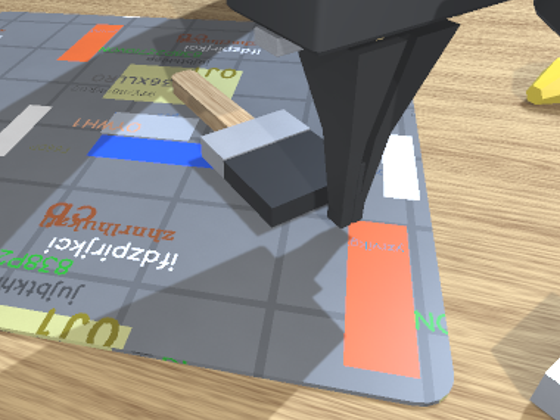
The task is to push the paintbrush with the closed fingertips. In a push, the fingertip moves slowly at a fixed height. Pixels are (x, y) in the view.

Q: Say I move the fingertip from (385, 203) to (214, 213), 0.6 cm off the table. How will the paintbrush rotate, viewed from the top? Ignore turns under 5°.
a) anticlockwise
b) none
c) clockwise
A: c
